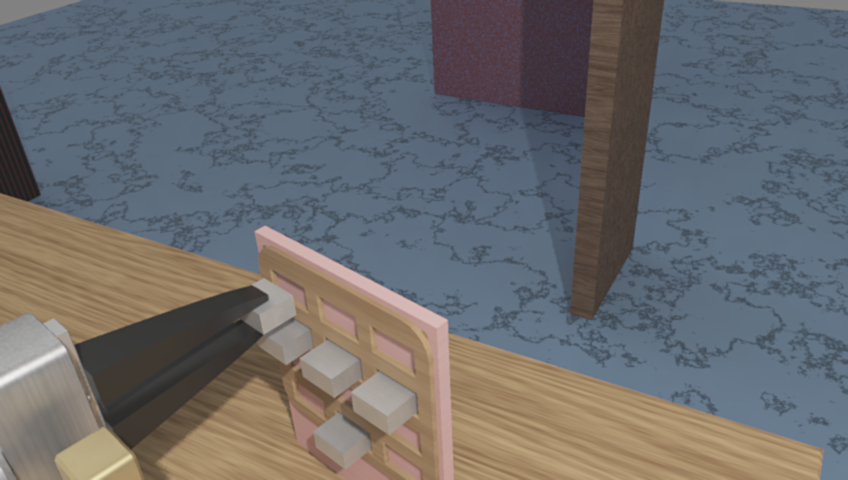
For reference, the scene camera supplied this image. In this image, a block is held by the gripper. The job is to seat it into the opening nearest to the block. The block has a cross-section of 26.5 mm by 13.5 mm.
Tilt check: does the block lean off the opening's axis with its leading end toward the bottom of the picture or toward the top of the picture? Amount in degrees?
0.2° down
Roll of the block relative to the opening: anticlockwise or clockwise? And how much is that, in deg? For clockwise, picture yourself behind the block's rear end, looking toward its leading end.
0.0°
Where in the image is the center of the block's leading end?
(280, 296)
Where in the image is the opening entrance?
(288, 291)
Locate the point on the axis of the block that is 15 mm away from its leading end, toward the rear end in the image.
(258, 308)
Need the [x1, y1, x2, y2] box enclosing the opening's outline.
[270, 270, 307, 312]
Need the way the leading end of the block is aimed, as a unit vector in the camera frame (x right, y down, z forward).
[0.68, -0.43, 0.60]
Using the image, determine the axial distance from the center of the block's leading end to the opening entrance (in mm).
6.4
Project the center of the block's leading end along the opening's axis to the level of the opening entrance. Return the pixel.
(288, 291)
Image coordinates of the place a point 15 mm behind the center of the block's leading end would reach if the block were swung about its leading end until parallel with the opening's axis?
(258, 308)
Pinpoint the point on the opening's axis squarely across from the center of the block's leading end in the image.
(280, 296)
